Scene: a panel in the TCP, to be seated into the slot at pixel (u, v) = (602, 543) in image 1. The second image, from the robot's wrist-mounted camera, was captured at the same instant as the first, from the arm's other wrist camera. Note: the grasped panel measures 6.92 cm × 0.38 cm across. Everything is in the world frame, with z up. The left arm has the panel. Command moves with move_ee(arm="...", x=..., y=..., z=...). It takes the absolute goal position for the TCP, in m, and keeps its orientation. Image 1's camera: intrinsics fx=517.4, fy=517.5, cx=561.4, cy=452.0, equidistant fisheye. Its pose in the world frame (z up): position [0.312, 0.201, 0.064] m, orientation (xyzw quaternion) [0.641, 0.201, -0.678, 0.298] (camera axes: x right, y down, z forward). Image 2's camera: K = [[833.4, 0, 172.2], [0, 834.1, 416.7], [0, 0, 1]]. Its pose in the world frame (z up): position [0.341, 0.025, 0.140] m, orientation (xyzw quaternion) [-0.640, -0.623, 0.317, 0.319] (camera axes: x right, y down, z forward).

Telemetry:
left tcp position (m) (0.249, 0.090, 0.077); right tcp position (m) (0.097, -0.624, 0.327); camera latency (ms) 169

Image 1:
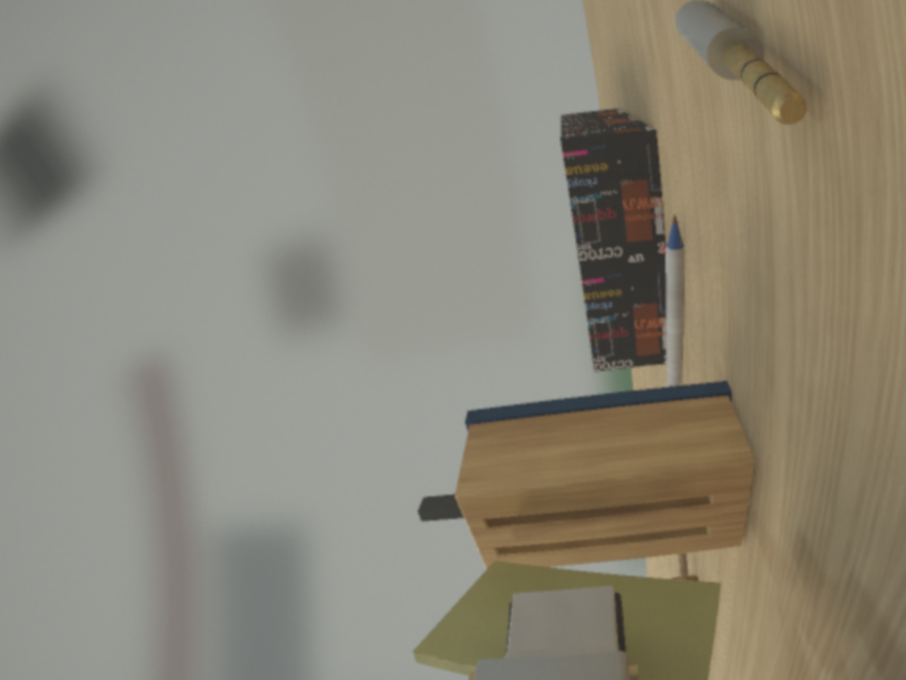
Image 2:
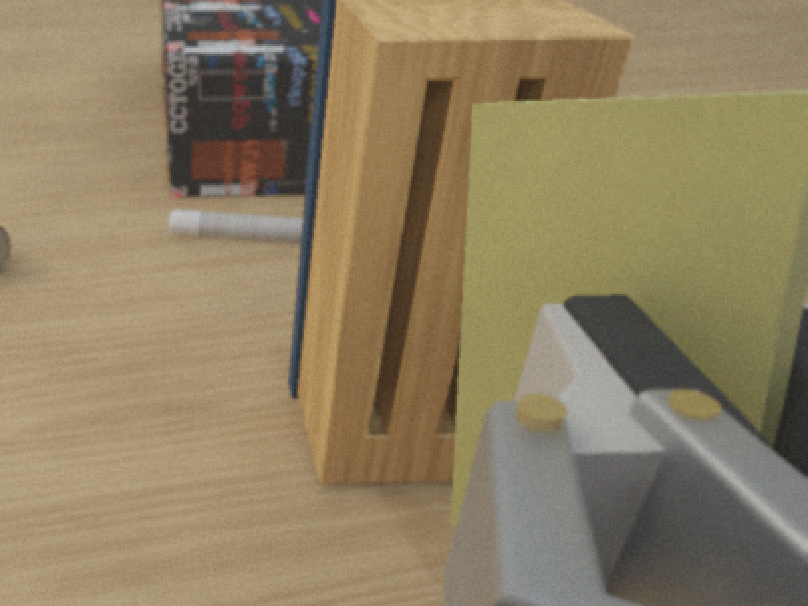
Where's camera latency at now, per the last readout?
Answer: 169 ms
